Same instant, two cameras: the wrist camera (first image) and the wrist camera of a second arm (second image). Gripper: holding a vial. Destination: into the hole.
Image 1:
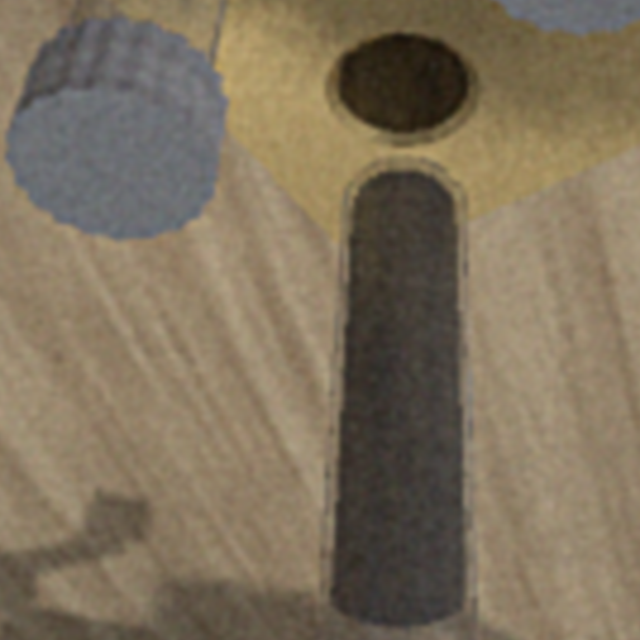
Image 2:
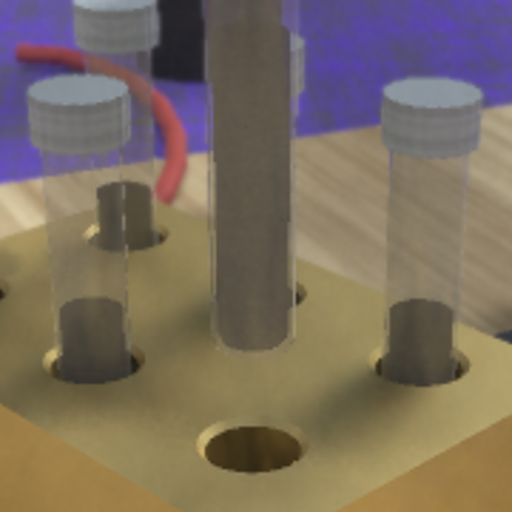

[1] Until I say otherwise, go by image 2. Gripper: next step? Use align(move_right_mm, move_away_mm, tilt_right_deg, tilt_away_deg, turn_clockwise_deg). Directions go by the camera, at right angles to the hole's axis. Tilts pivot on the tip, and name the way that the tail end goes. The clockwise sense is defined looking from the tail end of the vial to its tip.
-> align(-0.1, -0.5, 0, 0, 0)

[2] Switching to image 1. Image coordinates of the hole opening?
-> (402, 91)

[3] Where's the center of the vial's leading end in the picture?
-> (404, 194)

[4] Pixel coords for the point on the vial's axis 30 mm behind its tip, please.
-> (399, 499)

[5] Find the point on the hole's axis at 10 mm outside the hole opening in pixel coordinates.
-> (401, 168)

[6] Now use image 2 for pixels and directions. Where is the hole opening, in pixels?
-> (253, 443)

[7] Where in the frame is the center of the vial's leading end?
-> (253, 343)

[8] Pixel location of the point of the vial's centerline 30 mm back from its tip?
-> (251, 102)

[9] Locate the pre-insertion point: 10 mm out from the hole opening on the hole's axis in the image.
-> (252, 372)

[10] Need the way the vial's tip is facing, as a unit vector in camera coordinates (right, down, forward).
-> [-0.01, 0.89, 0.46]

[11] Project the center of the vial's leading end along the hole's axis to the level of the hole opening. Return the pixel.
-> (254, 441)

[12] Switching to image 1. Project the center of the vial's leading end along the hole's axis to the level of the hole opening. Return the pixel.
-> (405, 88)
